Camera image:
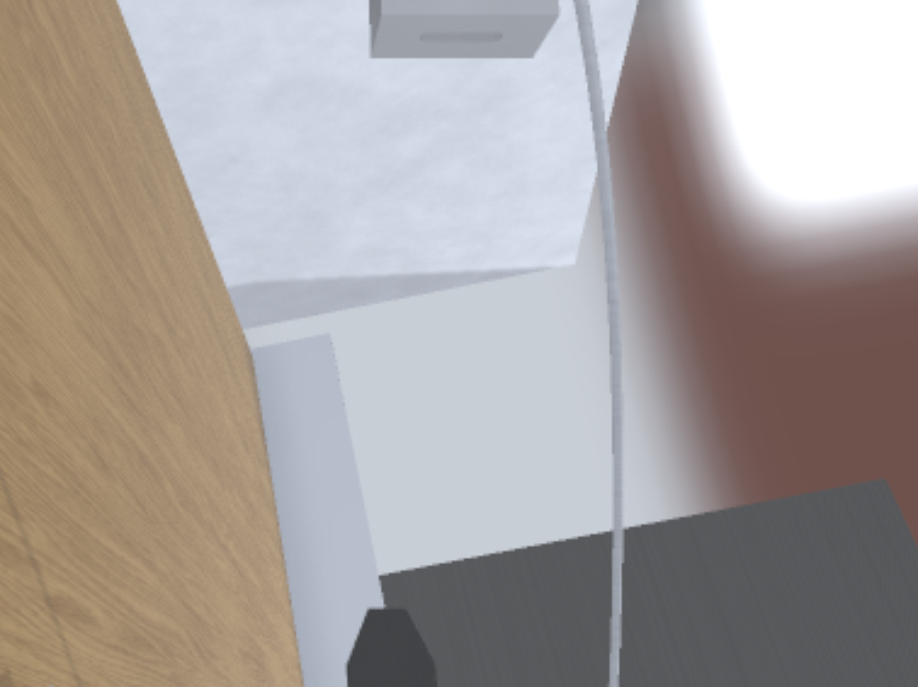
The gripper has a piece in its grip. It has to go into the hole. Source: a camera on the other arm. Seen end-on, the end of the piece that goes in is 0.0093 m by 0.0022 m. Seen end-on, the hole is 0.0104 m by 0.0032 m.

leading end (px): [386, 608]
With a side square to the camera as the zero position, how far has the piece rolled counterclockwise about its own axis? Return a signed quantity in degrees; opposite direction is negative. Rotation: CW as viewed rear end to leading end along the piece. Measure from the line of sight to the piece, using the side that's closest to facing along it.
-6
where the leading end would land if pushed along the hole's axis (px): [367, 37]
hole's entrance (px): [460, 37]
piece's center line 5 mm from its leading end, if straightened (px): [388, 659]
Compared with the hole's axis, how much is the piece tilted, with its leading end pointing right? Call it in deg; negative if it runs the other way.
-2
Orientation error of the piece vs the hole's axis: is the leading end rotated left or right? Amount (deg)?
left, 2°
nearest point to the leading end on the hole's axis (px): [496, 608]
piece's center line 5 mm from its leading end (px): [390, 659]
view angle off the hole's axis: 68°
